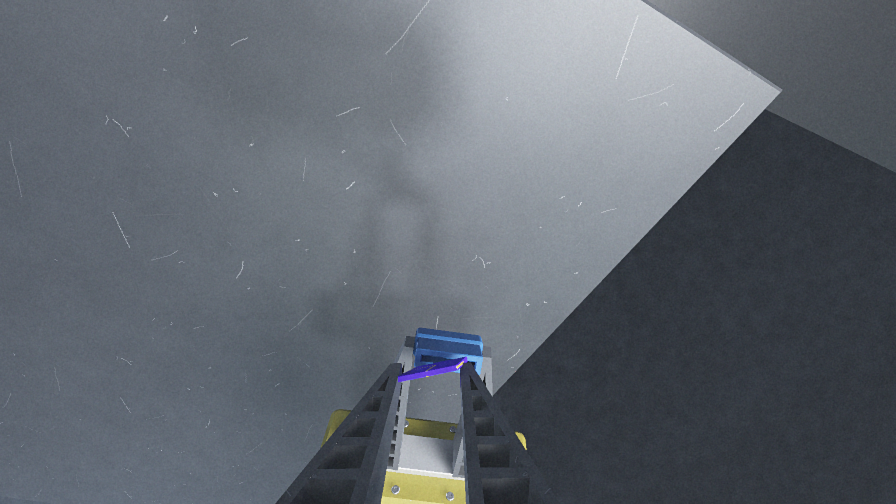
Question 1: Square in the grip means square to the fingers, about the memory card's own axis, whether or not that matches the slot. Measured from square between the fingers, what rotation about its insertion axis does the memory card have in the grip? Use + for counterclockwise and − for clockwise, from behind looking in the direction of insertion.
12°
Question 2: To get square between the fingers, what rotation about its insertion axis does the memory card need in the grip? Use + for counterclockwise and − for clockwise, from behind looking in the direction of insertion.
-12°
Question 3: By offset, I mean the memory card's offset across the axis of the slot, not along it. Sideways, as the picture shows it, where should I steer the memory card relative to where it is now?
Further right
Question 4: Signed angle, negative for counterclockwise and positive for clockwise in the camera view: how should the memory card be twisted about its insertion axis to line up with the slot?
22°
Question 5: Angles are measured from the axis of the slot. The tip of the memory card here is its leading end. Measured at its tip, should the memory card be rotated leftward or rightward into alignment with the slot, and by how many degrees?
Leftward, 10°
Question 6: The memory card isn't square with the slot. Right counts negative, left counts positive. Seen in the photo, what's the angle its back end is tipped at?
10°
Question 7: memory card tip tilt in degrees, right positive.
10
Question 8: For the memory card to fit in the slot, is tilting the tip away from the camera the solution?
No
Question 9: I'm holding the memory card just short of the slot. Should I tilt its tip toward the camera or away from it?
Toward the camera.
